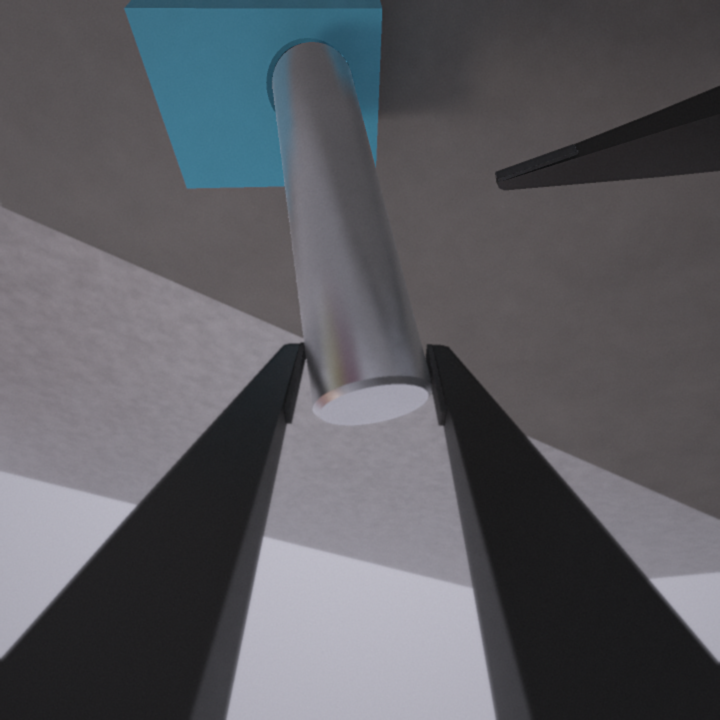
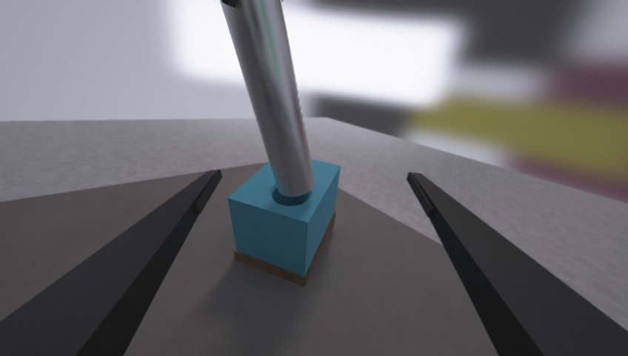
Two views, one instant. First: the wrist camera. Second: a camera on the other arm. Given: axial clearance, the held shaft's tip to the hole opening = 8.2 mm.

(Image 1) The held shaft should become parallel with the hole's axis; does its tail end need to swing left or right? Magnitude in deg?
Left, 7.3 degrees
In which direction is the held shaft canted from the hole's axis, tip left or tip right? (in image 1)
Left
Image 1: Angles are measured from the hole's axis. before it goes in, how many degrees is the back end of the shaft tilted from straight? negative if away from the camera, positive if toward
-9.9°
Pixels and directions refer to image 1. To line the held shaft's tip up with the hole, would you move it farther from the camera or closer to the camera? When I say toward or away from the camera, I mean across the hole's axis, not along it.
Farther
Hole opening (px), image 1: [311, 90]
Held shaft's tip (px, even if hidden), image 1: [312, 83]
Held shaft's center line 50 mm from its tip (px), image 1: [332, 186]
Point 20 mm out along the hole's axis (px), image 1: [310, 115]
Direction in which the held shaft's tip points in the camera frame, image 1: [-0.17, -0.89, 0.43]
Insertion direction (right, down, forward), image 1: [-0.07, -0.80, 0.60]
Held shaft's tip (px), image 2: [296, 185]
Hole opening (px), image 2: [290, 192]
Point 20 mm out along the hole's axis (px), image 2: [290, 169]
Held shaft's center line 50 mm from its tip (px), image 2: [280, 121]
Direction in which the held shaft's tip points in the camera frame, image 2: [0.15, 0.81, 0.57]
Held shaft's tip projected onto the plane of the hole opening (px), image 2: [296, 194]
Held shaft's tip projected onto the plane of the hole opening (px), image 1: [312, 74]
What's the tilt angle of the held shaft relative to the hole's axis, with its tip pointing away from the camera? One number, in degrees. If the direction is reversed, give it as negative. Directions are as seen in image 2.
1.4
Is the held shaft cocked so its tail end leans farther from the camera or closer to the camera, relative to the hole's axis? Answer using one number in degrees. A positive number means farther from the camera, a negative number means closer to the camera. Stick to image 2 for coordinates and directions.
-1.4
